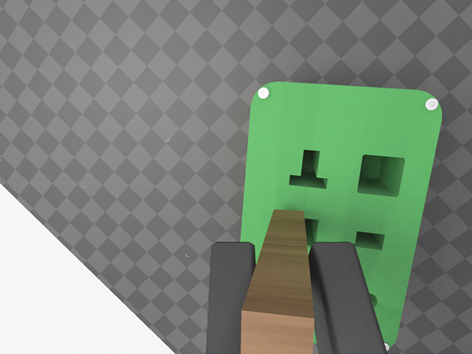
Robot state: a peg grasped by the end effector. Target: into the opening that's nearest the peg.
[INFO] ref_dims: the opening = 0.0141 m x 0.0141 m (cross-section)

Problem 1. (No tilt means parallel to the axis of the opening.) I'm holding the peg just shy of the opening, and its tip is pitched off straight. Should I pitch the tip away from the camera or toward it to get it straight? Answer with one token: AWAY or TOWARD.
TOWARD
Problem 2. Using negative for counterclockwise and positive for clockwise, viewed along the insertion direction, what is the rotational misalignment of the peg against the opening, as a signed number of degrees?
-4°
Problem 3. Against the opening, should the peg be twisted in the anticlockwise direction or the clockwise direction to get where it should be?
clockwise
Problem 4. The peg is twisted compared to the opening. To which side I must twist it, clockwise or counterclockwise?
Clockwise
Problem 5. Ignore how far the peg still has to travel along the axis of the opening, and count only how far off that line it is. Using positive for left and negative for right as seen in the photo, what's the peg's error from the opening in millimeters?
+7 mm
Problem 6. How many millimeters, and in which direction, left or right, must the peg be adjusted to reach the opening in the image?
7 mm, right
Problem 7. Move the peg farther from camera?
Yes
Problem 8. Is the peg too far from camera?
No
